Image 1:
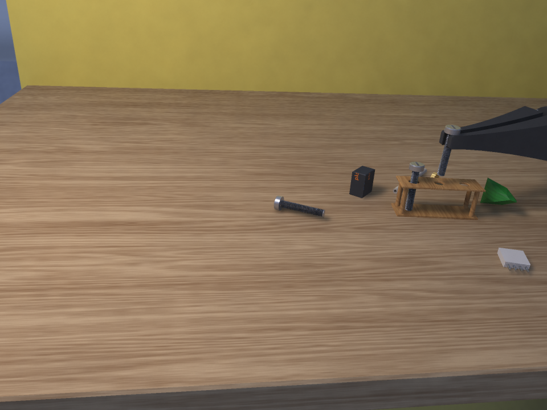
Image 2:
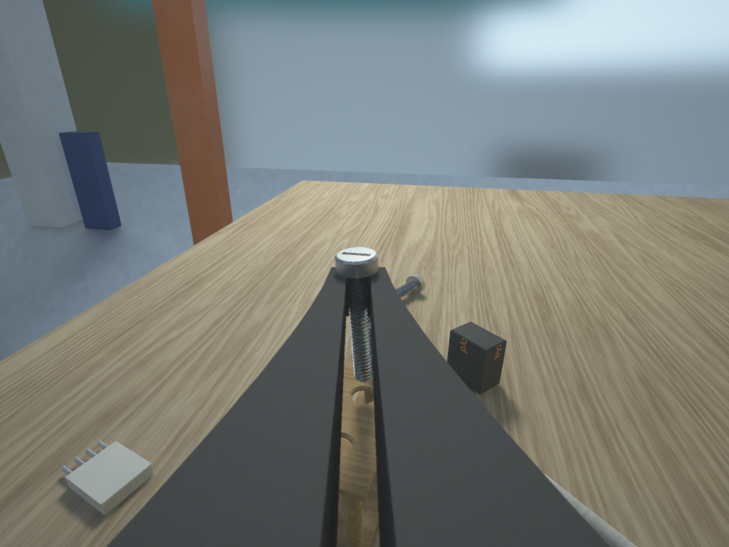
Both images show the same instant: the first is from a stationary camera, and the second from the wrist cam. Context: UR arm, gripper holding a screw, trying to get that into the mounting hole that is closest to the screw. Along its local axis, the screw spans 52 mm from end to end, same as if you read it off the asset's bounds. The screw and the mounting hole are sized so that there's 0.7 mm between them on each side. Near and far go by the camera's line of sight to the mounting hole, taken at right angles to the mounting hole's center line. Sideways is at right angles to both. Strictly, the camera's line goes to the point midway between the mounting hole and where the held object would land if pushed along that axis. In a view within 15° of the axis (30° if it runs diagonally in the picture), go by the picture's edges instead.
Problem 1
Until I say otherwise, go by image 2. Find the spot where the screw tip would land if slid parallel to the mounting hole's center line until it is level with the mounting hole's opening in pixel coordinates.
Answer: [363, 394]
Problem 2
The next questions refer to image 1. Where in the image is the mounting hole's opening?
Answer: [439, 182]
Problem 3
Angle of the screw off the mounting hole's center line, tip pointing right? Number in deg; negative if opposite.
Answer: -2
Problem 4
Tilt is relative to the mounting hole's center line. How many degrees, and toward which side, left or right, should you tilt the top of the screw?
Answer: 2 degrees, left
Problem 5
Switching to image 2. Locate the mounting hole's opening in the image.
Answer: [363, 394]
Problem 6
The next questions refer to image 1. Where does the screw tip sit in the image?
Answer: [440, 174]
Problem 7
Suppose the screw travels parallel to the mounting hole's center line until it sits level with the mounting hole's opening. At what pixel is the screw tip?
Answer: [438, 182]
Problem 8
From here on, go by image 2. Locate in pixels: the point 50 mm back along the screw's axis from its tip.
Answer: [356, 260]
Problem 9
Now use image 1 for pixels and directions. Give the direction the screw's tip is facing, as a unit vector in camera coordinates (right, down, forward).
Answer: [-0.07, 0.87, 0.49]
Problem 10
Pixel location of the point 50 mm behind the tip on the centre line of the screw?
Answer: [452, 129]
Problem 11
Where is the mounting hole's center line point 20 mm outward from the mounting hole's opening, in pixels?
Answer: [443, 165]
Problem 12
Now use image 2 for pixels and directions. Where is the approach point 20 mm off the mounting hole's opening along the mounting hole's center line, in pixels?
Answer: [363, 353]
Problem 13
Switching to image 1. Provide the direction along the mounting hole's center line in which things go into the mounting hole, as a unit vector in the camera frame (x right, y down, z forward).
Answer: [-0.05, 0.89, 0.44]
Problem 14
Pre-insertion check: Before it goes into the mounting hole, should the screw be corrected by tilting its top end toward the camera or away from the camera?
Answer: Its top end should be tilted 3° away from the camera.
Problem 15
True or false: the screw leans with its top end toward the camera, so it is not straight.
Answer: True
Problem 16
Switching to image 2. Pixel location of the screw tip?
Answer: [364, 376]
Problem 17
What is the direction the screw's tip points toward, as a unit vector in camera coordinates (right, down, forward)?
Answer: [0.06, 0.91, 0.40]
